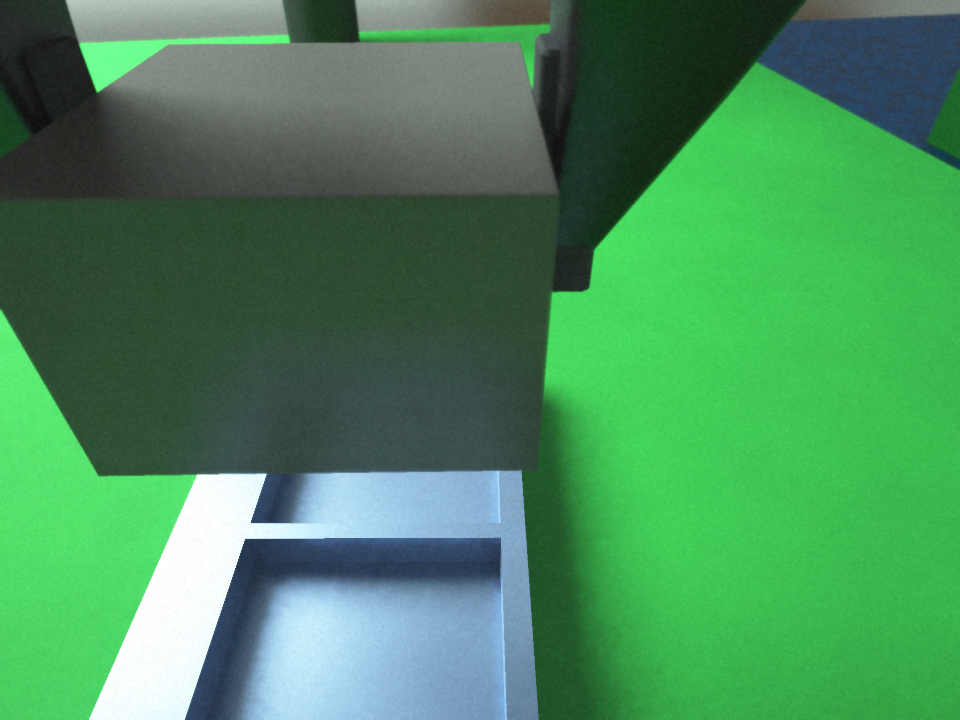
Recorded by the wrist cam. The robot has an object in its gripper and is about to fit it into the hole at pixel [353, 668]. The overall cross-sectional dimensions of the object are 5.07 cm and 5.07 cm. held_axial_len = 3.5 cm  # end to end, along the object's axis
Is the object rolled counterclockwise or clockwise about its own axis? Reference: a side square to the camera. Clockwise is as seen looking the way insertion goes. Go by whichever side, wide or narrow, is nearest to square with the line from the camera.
Clockwise
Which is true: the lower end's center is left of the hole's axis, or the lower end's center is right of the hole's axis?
Right
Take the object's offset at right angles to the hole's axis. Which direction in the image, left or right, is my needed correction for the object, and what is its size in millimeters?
Left, 10 mm
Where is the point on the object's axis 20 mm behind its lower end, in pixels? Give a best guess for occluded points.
(329, 216)
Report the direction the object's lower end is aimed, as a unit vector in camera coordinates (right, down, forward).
[0.00, 0.78, 0.63]
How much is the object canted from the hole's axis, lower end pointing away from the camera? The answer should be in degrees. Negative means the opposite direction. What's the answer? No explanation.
0.0
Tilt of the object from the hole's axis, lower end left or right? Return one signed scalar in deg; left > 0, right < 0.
0.0
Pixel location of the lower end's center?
(350, 339)
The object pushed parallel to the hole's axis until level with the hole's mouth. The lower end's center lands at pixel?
(385, 550)
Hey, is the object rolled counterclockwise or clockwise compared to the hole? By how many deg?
0.8° counterclockwise
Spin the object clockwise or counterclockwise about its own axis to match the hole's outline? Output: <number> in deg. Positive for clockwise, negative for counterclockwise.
0.8
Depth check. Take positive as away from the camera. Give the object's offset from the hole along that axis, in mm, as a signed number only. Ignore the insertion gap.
+21
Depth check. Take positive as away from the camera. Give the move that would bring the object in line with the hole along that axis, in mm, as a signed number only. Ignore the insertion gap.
-21
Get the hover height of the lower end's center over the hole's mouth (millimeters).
54
